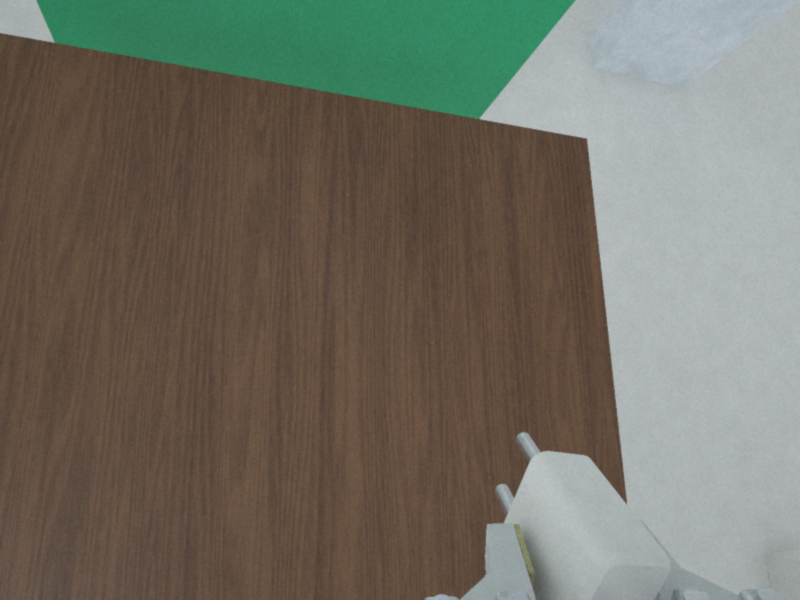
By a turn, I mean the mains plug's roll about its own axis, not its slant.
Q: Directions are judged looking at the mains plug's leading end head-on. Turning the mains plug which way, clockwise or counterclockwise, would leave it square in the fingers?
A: Clockwise
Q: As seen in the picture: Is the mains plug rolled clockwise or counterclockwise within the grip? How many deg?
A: Clockwise, 16°
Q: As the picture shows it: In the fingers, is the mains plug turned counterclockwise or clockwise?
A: Clockwise
